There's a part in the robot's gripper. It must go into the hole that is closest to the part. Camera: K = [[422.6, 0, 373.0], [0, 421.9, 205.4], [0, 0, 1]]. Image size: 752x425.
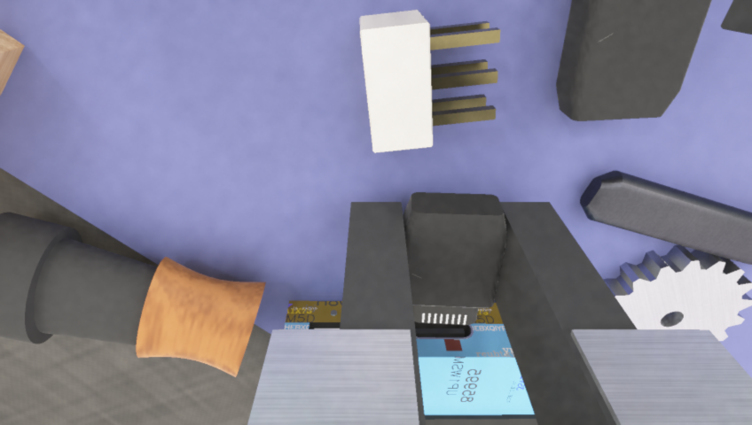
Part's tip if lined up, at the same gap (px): [444, 305]

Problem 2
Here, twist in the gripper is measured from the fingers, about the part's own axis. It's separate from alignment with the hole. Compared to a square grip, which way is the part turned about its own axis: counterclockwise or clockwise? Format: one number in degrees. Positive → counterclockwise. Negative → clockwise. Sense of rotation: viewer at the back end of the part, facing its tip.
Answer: -3
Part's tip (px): [442, 315]
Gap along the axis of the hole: 9.9 mm

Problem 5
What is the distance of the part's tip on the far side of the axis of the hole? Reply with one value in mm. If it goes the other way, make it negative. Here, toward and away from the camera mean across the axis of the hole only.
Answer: -4.2

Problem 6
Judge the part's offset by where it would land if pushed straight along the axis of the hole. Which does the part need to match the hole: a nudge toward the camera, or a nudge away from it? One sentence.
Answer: It needs a nudge away from the camera.

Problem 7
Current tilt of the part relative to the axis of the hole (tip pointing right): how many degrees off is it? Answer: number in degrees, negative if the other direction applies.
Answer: 2

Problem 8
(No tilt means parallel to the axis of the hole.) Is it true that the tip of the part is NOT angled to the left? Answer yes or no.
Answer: yes
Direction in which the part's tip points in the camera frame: [0.00, 0.85, 0.52]
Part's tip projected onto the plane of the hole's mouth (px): [438, 339]
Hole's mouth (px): [440, 329]

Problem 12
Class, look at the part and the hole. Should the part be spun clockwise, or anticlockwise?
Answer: anticlockwise

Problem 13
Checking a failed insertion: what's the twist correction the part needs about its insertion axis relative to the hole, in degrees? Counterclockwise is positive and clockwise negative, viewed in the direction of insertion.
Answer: 5°
